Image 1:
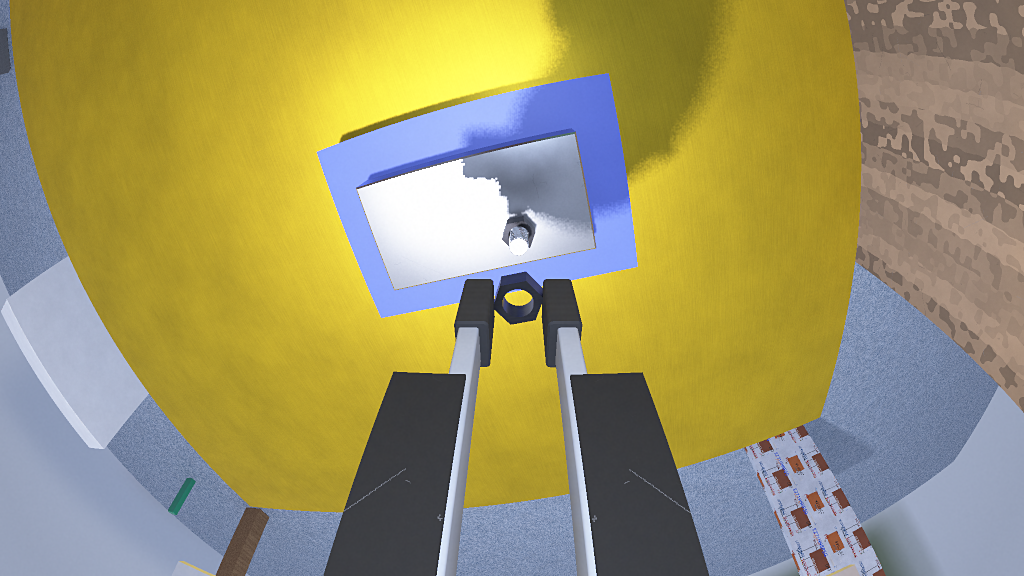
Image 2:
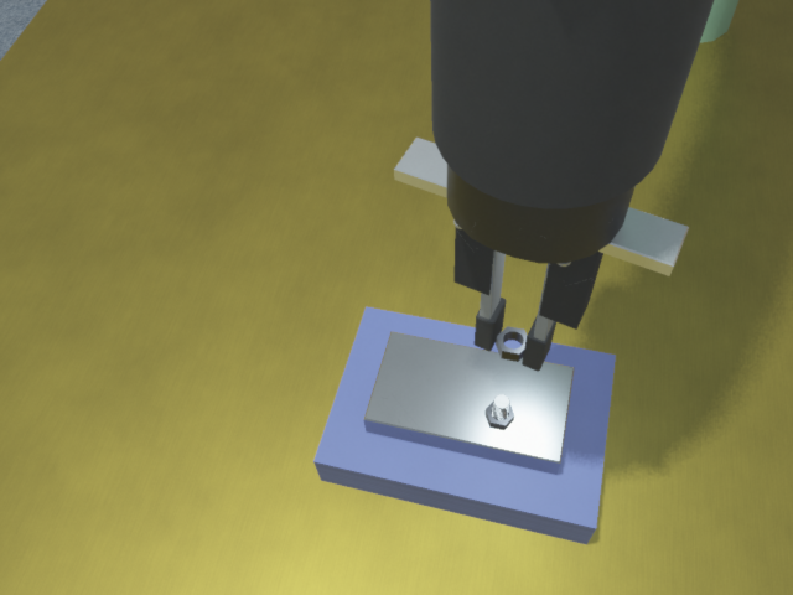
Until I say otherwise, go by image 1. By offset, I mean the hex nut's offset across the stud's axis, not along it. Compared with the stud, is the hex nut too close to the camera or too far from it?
Too close
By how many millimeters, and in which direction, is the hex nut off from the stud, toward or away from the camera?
3.9 mm toward the camera
